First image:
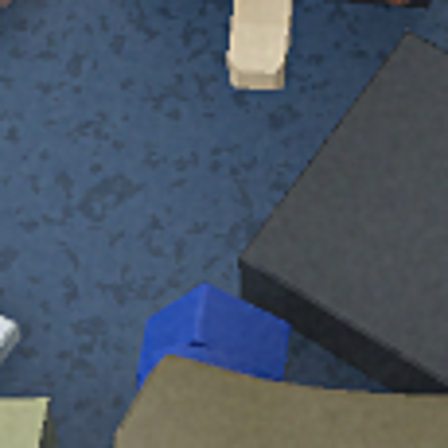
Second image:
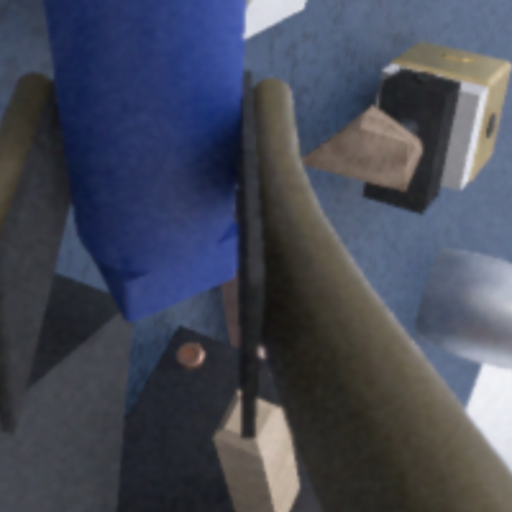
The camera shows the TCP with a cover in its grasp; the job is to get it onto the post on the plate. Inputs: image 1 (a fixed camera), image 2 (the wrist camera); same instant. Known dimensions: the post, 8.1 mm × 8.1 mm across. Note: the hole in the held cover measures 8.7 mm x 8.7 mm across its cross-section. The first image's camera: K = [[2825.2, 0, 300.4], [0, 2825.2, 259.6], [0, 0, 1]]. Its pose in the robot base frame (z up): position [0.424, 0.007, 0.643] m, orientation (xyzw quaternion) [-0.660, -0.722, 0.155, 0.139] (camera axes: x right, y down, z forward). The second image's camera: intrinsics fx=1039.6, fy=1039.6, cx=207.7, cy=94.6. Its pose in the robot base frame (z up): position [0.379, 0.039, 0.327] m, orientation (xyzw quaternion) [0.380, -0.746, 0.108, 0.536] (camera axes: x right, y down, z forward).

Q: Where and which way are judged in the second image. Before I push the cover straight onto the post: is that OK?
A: No. Tilt the cover's tail end 8° left and 4° farther from the camera, pivoting on its leading end. Turn it 36° counterclockwise, as seen from its tail end. Move the cover 6.1 mm right and 8.2 mm closer to the camera. Then guide it straight on.
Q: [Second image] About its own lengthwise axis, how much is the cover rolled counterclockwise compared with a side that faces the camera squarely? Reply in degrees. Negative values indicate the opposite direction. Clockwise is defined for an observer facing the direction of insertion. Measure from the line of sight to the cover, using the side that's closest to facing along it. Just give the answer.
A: 24
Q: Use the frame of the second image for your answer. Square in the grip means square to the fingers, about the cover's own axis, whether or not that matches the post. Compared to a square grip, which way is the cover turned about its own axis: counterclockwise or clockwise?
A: Counterclockwise
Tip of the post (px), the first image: (255, 80)
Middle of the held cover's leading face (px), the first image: (218, 321)
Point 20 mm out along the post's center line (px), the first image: (242, 206)
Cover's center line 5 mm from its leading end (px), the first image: (213, 351)
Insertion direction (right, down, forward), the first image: [0.09, -0.91, 0.40]
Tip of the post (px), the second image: (248, 418)
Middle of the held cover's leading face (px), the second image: (157, 253)
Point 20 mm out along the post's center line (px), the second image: (231, 349)
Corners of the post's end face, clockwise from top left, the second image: (240, 397), (272, 410), (257, 441), (224, 427)
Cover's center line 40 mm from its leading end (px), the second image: (148, 32)
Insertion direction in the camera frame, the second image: [0.14, 0.68, 0.72]
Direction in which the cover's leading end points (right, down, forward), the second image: [-0.02, 0.67, 0.75]
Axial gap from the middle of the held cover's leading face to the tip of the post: 33.7 mm
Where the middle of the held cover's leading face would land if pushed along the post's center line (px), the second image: (195, 381)
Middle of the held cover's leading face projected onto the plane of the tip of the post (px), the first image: (241, 111)
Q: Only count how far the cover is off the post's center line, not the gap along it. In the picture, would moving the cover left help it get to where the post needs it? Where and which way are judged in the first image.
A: No
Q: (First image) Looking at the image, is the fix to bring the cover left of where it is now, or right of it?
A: The fix is to bring it right.
